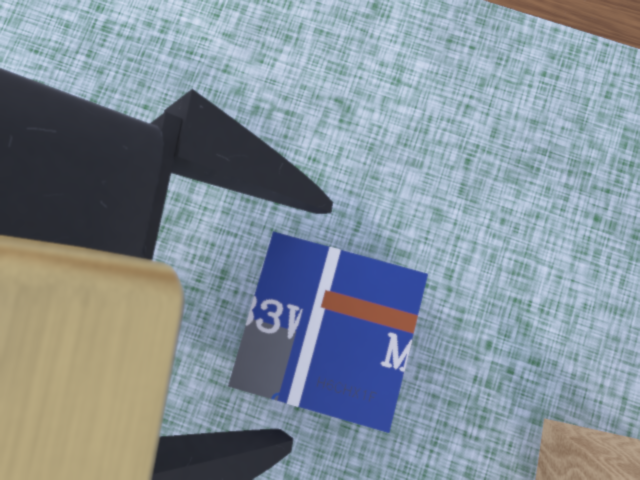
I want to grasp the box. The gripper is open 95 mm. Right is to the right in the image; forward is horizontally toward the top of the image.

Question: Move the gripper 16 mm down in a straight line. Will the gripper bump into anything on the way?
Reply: No.
